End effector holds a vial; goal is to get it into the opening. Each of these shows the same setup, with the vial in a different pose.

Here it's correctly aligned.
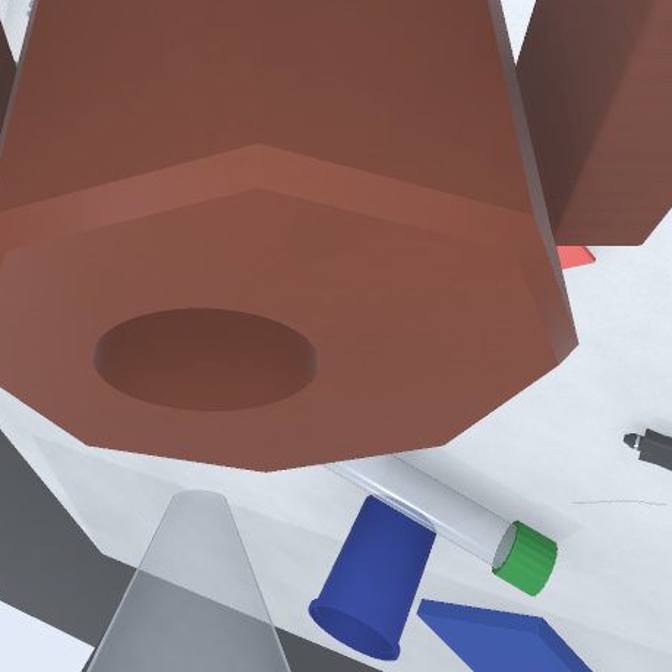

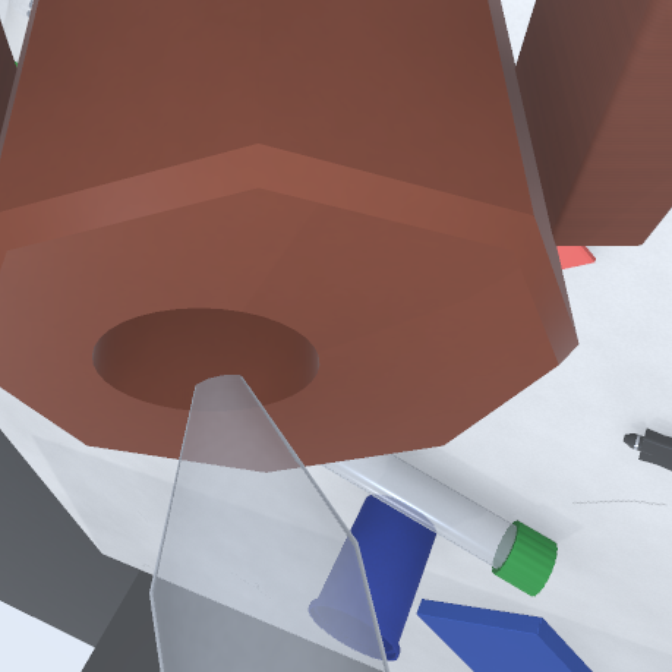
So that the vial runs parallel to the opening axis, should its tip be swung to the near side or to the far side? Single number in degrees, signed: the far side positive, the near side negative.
+9

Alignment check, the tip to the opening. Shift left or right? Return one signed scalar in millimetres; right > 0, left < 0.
-1.0
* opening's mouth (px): (206, 364)
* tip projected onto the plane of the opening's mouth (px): (219, 374)

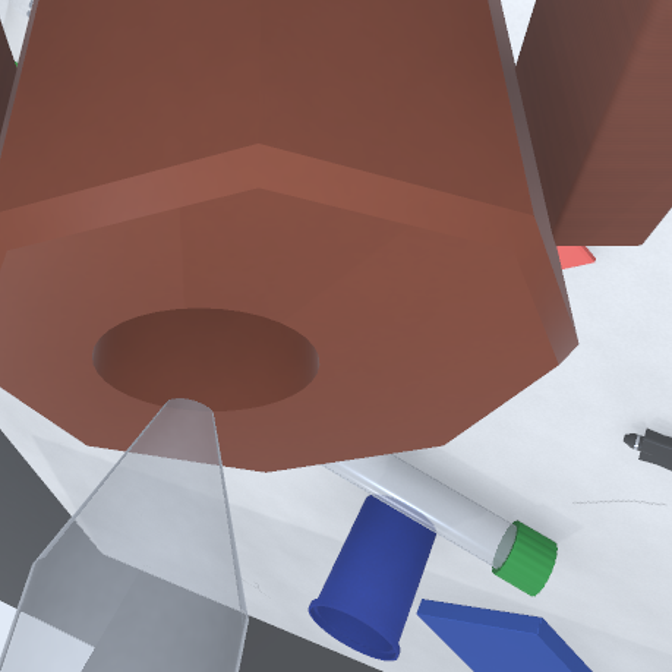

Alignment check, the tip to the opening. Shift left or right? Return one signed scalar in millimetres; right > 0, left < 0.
+1.1
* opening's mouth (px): (206, 364)
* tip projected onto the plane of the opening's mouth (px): (191, 377)

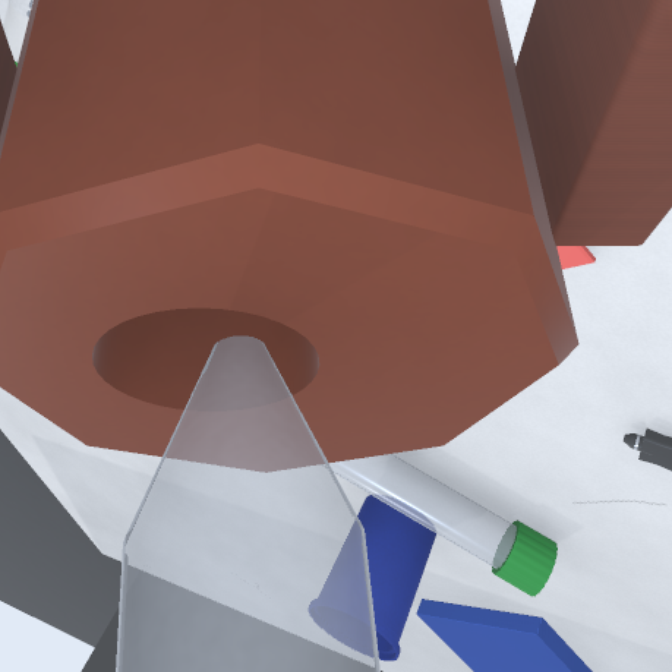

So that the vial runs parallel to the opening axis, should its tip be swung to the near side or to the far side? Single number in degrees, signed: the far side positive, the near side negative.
-2

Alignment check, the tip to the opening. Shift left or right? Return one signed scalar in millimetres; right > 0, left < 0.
-2.4
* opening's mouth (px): (206, 364)
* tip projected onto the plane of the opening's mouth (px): (239, 334)

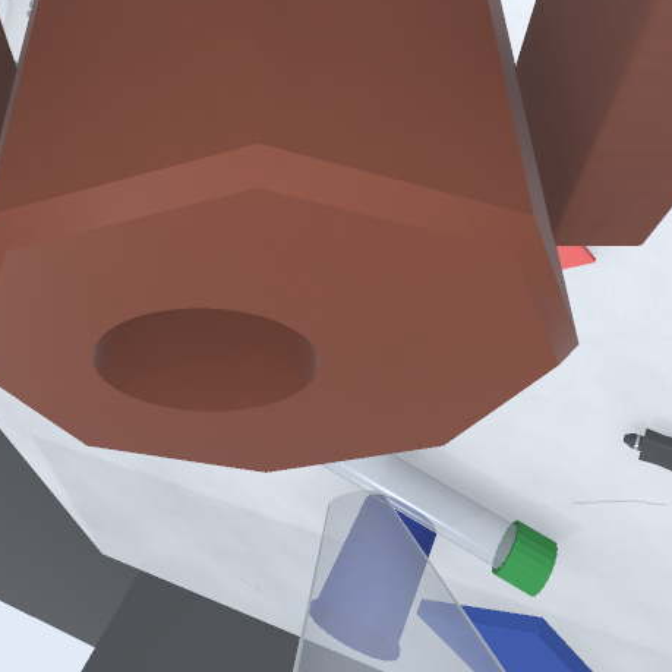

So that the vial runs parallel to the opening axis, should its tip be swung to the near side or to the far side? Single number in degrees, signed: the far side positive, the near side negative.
+1

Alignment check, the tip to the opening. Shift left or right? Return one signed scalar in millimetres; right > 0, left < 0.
-10.5
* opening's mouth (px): (206, 364)
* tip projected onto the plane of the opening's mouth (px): (347, 342)
